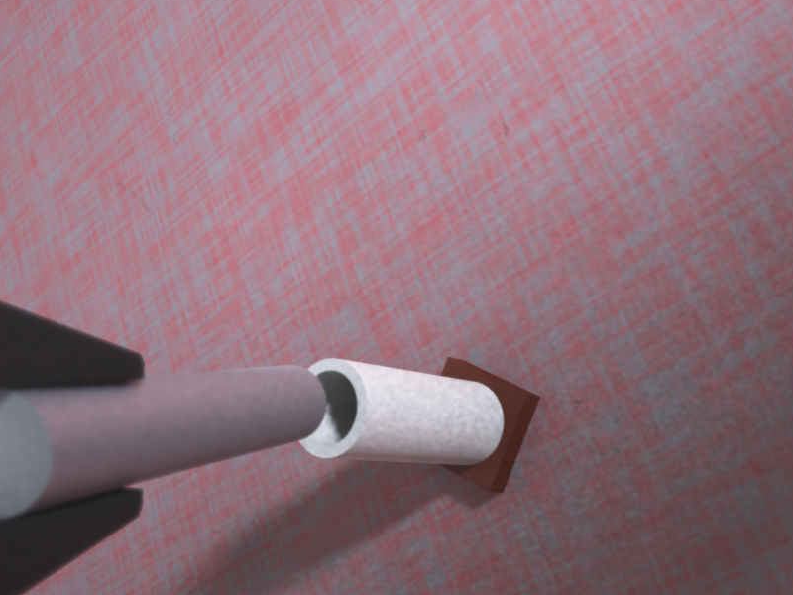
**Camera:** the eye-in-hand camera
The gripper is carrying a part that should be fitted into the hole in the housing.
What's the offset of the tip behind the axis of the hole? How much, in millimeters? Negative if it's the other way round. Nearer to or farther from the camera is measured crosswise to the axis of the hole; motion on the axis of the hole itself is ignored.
-2.3

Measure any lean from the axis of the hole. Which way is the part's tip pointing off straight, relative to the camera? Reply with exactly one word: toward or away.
away

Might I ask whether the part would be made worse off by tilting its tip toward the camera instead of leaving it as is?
No

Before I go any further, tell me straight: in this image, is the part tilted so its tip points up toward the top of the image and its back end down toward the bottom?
Yes

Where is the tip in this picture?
(290, 403)

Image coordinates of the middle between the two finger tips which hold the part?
(120, 432)

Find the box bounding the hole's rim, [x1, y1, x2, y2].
[300, 370, 357, 445]

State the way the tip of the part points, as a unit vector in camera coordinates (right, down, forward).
[0.23, 0.01, 0.97]

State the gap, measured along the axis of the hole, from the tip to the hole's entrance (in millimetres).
10.8 mm

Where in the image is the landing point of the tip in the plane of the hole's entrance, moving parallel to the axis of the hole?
(339, 408)

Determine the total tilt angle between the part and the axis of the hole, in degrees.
22.3 degrees
